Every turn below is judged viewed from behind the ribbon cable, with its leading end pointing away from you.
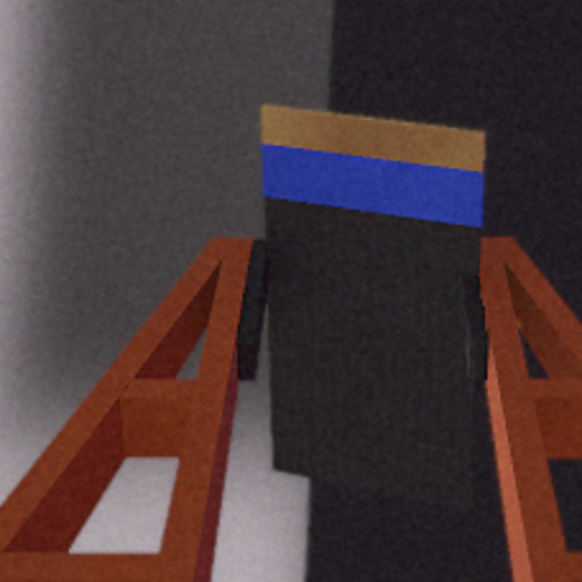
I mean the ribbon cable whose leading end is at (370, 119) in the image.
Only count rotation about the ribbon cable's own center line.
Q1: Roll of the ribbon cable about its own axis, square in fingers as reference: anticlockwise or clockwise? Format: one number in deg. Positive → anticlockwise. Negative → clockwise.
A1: 17
